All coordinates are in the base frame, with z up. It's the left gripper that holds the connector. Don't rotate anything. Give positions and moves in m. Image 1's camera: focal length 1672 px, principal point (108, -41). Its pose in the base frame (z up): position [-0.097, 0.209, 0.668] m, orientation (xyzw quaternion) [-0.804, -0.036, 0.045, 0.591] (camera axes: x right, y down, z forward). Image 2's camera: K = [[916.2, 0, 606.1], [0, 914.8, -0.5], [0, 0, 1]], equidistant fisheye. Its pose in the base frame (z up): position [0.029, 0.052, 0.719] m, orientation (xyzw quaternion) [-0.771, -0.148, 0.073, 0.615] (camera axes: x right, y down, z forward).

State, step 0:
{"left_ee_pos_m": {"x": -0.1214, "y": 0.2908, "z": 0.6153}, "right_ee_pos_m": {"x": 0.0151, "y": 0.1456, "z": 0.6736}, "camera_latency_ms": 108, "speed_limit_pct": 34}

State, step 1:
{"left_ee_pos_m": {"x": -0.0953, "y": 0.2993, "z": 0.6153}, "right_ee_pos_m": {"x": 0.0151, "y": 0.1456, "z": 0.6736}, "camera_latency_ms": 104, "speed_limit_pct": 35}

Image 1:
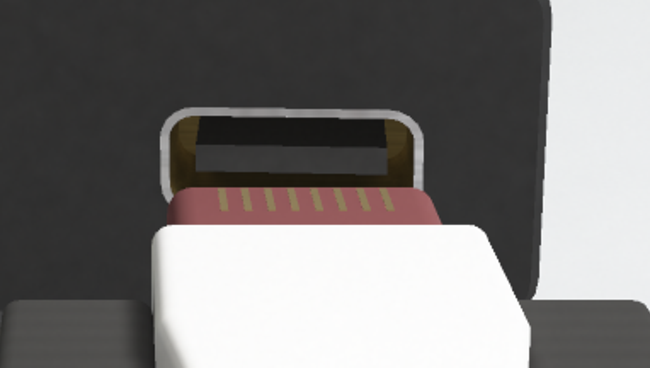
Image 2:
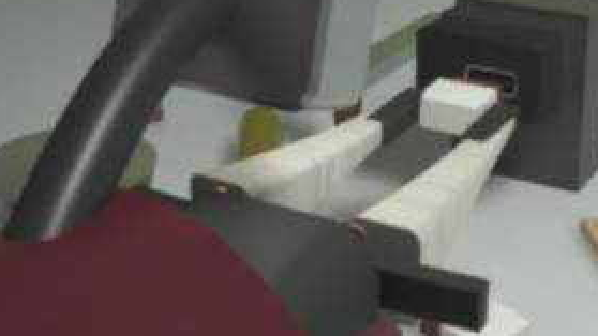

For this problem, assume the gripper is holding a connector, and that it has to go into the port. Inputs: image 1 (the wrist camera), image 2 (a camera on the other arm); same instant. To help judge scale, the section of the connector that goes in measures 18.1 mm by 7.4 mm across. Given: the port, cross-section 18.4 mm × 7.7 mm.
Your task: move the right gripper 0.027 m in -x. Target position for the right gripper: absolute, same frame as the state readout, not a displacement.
{"x": -0.0119, "y": 0.1456, "z": 0.6736}
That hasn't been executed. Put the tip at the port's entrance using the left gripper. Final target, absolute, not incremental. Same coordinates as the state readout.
{"x": -0.0960, "y": 0.3121, "z": 0.6148}
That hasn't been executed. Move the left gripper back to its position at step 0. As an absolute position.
{"x": -0.1214, "y": 0.2908, "z": 0.6153}
